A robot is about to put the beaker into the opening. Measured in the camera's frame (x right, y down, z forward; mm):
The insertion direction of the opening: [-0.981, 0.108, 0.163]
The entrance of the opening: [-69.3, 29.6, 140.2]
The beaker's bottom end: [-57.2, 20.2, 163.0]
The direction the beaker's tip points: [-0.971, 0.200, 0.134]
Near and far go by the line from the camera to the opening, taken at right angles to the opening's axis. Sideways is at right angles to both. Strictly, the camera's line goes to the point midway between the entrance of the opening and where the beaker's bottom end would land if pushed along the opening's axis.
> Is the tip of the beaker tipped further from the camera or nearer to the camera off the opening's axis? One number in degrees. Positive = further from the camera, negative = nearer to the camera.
-1

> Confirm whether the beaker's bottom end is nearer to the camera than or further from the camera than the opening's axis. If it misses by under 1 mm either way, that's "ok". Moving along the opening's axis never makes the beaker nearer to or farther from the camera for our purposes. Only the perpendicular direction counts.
Further

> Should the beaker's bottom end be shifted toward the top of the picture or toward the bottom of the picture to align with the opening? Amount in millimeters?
Down, 11 mm

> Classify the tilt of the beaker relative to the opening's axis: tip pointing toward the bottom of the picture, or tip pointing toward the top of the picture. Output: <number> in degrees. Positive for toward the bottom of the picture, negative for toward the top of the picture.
5
